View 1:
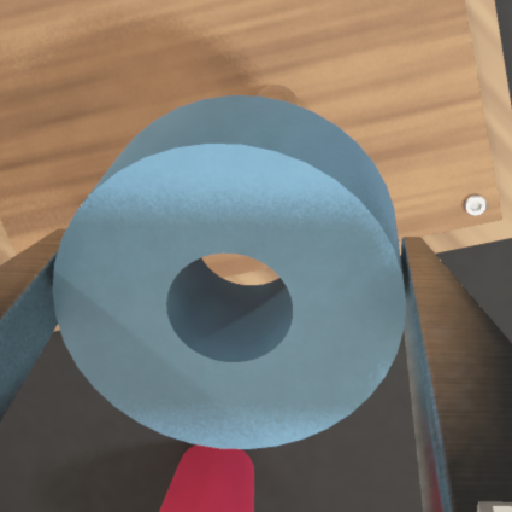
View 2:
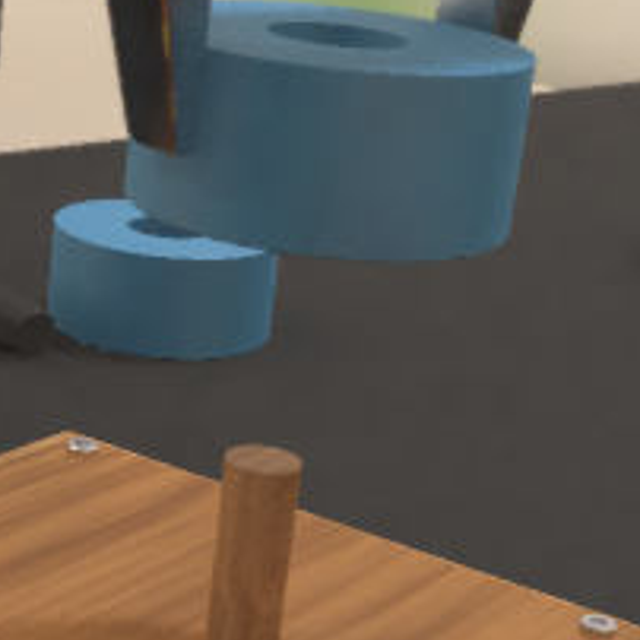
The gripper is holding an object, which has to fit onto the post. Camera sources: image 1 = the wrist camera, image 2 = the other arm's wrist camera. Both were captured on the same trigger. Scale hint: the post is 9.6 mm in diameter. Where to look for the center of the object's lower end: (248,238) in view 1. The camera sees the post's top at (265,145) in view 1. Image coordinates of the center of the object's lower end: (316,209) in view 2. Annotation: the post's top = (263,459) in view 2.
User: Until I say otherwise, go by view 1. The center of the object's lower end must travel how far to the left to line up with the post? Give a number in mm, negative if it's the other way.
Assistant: 1.3

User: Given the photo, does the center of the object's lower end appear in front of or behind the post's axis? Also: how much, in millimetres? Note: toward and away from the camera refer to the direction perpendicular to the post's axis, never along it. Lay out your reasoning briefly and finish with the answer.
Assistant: View 1: leading end at (248,238), post at (265,145)
View 2: leading end at (316,209), post at (263,459)
Let g be the gap along the axis, d the offset away from view 1's camera, and s the offset to the right in view 1
s ≈ 1.3 mm
In view 1 it looks 14.1 mm out along the axis: 0.36 g + 0.93 d - 0.01 s = 14.1
In view 2 it looks 29.4 mm out along the axis: 0.94 g - 0.3 d + 0.17 s = 29.4
Solving: g = 31.9 mm, d = 2.8 mm
Final answer: 2.8 mm behind
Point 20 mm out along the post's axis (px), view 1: (253,187)
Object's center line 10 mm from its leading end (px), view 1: (240,271)
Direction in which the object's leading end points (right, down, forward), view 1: [0.01, -0.39, 0.92]
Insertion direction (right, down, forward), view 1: [0.00, -0.39, 0.92]
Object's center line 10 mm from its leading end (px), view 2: (326,123)
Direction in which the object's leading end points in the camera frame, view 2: [-0.09, 0.92, 0.39]
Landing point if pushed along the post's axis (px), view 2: (283,467)
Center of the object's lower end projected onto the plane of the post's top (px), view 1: (268,161)

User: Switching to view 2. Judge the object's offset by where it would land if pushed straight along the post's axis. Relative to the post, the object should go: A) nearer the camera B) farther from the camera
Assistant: B
